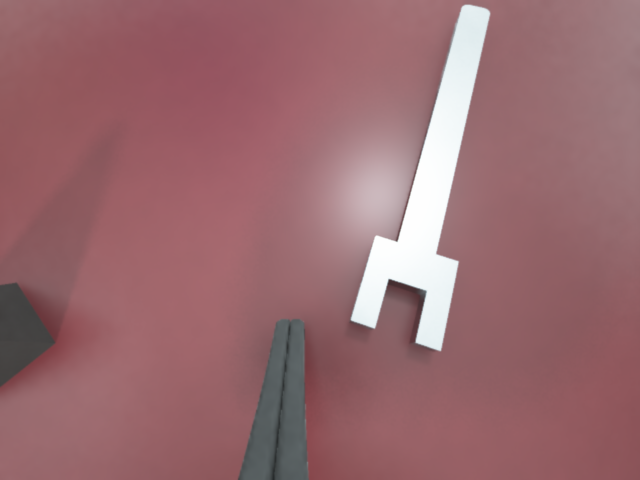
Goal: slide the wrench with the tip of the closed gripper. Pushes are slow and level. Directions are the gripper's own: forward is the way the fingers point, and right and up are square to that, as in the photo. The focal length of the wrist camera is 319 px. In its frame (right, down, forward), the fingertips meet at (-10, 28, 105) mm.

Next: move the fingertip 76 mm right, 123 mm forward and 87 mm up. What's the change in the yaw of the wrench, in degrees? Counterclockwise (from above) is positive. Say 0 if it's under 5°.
0
